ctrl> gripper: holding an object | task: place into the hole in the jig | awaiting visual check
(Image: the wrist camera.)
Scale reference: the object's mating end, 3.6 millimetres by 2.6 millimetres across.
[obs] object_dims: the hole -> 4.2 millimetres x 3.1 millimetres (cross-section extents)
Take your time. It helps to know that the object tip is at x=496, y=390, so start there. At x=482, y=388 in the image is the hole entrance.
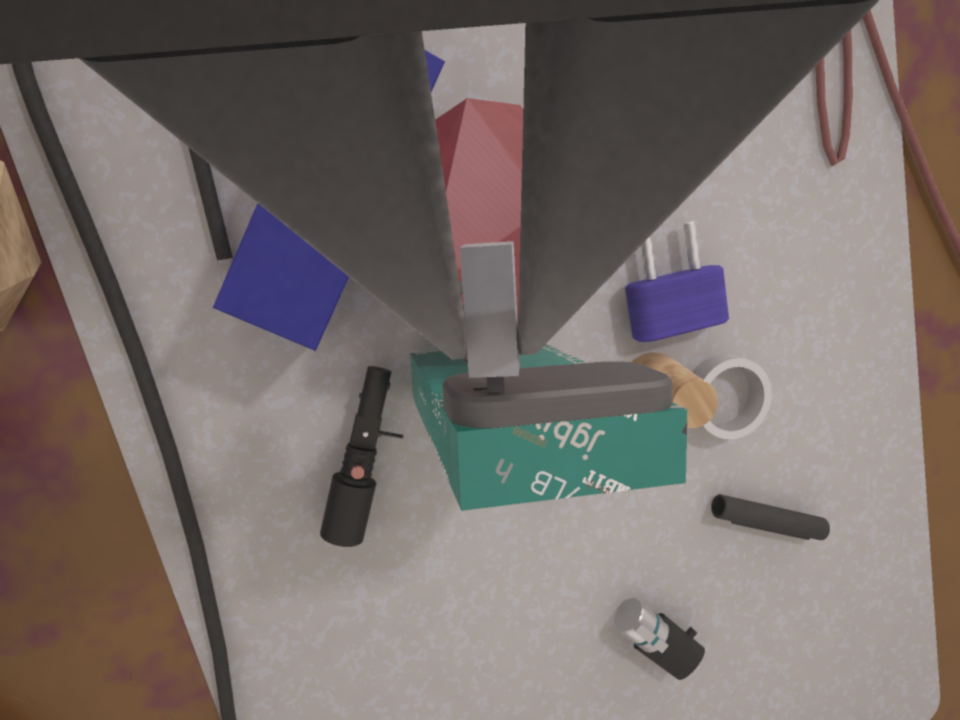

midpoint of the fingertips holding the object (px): x=493, y=346
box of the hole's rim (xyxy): [472, 386, 492, 390]
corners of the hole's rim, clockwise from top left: x=472, y=387, x=489, y=386, x=492, y=389, x=474, y=390
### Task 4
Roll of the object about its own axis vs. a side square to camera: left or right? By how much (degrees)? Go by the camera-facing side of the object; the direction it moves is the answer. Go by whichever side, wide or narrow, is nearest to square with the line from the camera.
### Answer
Hard to tell from this view: probably between 30° left and 1° left. I'd look again from closer, or from another side.
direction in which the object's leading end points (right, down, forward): [0.07, 0.96, 0.25]
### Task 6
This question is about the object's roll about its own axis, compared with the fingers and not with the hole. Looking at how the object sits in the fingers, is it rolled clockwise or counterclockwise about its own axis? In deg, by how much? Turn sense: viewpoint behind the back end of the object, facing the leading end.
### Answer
Can't tell exactly from this view: probably between 18° clockwise and 11° counterclockwise. A closer look or another angle would help.
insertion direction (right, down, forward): [0.04, 0.98, 0.18]
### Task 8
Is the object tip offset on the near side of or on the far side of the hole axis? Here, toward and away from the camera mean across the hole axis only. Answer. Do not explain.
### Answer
near side
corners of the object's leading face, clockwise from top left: x=488, y=389, x=504, y=388, x=504, y=392, x=487, y=392
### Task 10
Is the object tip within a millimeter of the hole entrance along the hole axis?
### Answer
yes
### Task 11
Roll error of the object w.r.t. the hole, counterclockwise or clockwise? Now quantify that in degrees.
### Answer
Can't tell exactly from this view: somewhere between 34° clockwise and 6° clockwise. I'd look again from closer, or from another side.
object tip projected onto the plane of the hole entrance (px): x=496, y=393
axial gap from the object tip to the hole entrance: 1 mm
